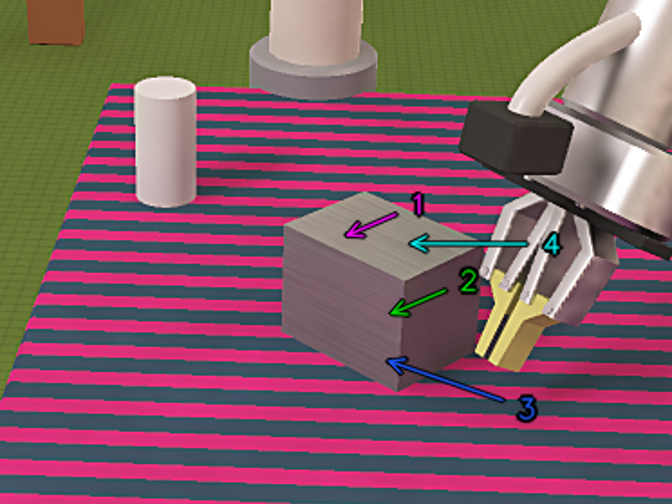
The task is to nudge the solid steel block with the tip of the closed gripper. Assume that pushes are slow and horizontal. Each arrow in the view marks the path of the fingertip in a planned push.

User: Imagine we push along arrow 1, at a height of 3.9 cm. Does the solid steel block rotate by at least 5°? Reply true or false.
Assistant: true
